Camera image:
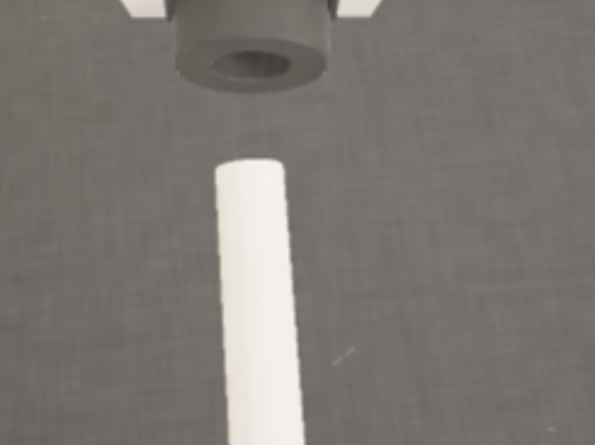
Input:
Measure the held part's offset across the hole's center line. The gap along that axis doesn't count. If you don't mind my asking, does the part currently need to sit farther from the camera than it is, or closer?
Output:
farther

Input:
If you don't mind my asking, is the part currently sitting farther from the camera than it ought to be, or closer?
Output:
closer

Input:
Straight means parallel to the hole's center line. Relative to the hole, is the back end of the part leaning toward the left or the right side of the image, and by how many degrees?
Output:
Toward the right side, 3 degrees

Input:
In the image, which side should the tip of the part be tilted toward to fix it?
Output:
Right

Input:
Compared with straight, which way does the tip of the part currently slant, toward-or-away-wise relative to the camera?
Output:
Toward the camera
